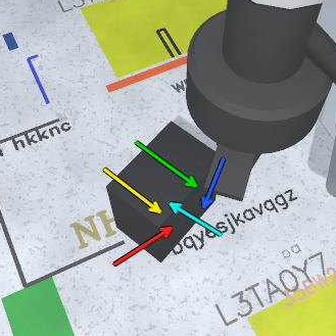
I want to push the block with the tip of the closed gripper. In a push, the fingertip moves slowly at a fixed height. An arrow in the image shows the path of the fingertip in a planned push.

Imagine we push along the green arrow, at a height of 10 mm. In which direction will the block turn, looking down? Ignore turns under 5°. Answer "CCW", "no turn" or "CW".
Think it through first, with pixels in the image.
The push goes from (136, 142) to (195, 185).
In the image, it goes mostly right.
The center of mass is at (166, 194). Projected to the push's height, it's at (166, 208).
The push's line passes above the center of mass.
Pushing right, above the center of mass, turns it clockwise.
Answer: CW
